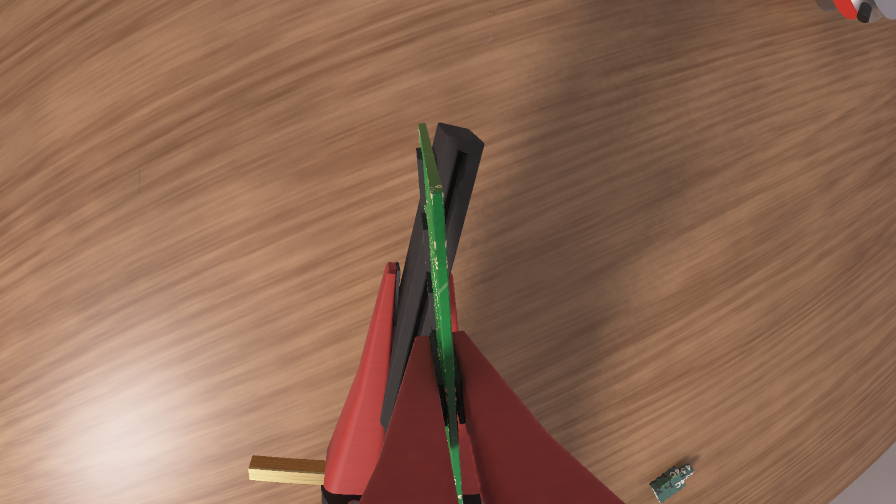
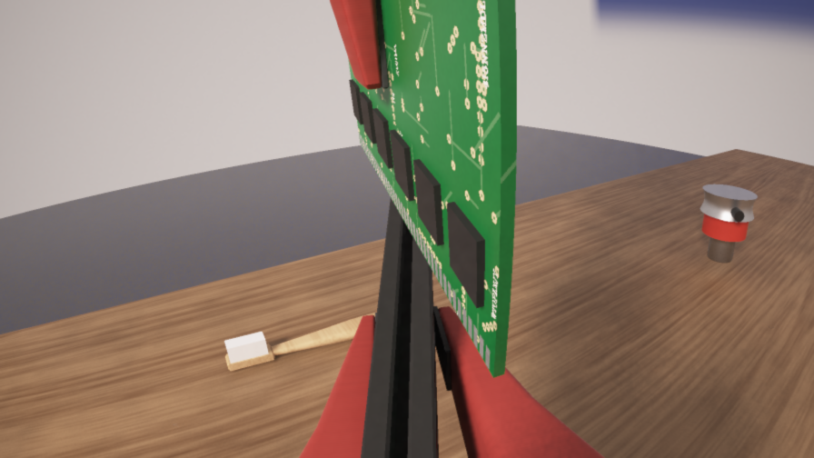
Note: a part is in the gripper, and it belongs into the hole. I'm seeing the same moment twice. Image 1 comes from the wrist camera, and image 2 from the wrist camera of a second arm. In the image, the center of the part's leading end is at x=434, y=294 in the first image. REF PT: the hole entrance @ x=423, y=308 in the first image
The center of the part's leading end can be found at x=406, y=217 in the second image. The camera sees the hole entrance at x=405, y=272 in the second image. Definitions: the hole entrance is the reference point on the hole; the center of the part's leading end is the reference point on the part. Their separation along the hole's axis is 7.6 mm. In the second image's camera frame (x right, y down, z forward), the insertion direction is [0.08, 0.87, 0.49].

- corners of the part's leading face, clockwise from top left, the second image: x=361, y=147, x=367, y=145, x=498, y=364, x=487, y=368

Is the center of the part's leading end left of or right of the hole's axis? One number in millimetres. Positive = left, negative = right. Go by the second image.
-1.1

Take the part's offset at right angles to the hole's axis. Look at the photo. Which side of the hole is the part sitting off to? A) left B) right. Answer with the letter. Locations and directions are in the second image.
B

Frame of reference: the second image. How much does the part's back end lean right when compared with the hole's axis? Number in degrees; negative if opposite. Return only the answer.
-1
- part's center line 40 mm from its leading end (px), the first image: x=449, y=401
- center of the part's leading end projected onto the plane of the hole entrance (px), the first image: x=432, y=281

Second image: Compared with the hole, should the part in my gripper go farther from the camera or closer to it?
It should go closer to the camera.

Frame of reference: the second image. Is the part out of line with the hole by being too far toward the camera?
No

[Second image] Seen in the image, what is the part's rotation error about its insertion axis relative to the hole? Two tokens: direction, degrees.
anticlockwise 17

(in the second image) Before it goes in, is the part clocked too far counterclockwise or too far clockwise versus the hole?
counterclockwise
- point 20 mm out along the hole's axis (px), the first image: x=429, y=348
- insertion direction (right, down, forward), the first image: [-0.11, -0.37, 0.92]

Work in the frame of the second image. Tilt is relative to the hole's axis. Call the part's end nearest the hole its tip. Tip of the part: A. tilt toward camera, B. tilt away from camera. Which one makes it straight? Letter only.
A

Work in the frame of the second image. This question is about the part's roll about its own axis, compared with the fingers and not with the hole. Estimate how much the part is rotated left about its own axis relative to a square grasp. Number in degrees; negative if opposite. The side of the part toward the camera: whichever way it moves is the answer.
+1
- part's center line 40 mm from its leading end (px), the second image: x=383, y=11
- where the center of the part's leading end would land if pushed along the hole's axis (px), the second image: x=408, y=249
